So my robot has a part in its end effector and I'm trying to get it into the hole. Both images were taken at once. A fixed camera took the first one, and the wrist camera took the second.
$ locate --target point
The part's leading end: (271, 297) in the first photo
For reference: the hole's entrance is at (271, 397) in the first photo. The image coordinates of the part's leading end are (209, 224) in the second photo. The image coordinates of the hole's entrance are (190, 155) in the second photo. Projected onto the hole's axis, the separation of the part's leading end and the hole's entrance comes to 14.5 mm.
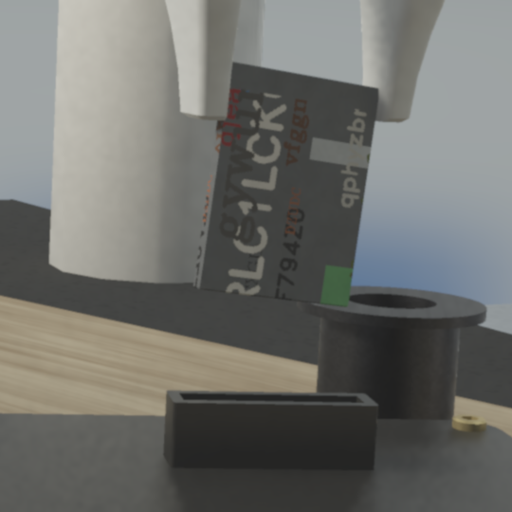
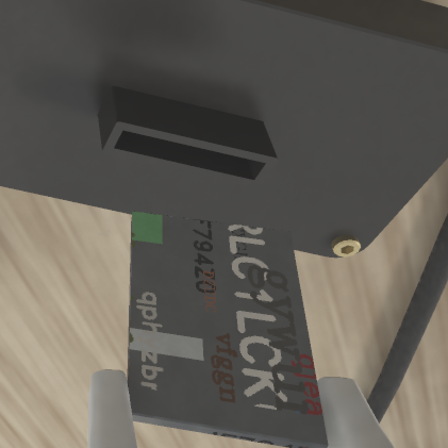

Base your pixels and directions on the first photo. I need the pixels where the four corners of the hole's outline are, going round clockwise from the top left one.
(178, 392), (356, 395), (364, 402), (183, 399)

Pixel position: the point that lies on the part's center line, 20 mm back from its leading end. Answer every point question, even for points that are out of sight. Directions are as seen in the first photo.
(291, 158)

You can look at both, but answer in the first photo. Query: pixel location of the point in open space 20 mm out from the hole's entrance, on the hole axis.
(279, 260)

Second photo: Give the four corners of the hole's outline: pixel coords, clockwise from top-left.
(122, 130), (266, 163), (254, 180), (113, 148)

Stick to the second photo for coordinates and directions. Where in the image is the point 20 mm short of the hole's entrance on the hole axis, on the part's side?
(214, 249)

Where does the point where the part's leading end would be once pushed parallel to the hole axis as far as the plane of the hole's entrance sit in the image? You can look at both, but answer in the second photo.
(192, 159)

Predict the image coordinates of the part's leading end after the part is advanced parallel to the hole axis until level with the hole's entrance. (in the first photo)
(265, 396)

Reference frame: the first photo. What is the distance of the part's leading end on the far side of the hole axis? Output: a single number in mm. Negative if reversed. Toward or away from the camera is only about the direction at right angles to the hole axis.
0

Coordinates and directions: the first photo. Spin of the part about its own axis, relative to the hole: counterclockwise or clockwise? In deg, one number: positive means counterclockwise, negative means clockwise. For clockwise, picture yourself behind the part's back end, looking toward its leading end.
15

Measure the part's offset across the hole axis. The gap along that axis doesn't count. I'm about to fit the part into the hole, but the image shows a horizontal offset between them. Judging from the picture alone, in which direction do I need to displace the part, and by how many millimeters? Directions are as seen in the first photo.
Right, 1 mm.

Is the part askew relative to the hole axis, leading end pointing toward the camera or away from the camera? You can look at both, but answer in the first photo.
toward

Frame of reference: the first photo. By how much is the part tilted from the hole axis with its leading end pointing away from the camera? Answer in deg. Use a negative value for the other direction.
-7

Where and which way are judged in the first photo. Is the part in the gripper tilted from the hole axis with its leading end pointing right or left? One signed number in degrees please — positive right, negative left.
-5

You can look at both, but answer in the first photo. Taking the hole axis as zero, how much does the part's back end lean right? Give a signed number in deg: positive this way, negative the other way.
5
